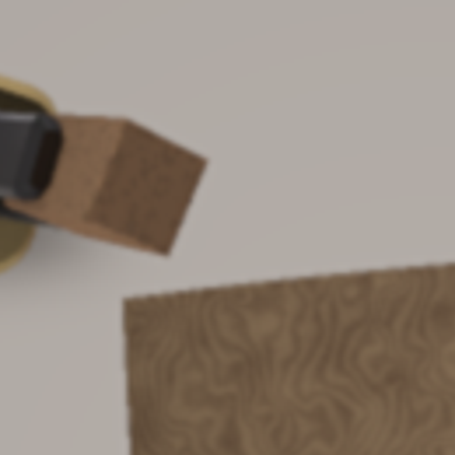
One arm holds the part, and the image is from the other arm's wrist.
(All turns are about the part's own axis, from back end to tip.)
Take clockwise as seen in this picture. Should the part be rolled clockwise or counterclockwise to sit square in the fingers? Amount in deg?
counterclockwise, 7.1°
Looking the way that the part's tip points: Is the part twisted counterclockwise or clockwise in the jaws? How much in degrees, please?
counterclockwise, 7.1°
